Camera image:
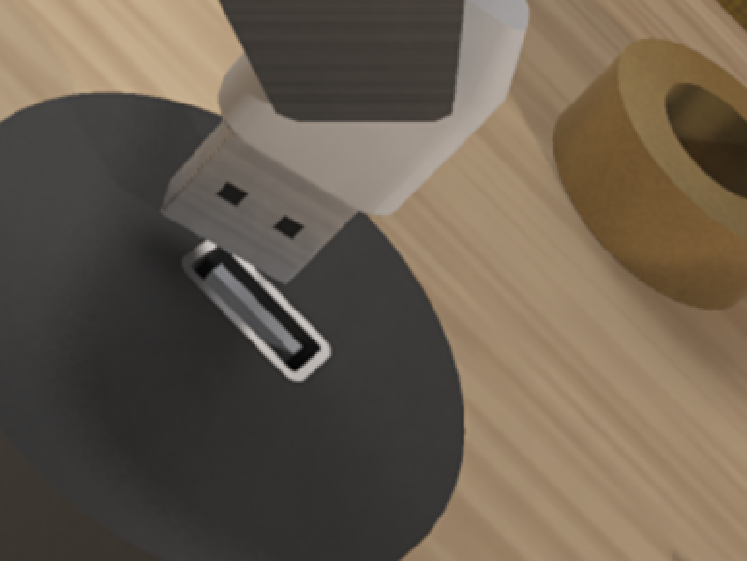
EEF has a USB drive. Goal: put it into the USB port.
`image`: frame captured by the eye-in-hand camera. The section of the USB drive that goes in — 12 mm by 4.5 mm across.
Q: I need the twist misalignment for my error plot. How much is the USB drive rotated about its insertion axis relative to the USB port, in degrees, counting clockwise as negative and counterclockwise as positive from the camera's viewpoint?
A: 25°

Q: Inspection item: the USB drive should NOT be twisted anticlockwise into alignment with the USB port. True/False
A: True

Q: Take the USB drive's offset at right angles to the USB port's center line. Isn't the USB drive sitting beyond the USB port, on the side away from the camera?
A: Yes

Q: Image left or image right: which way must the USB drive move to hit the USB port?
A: Image right

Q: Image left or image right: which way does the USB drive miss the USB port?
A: Image left
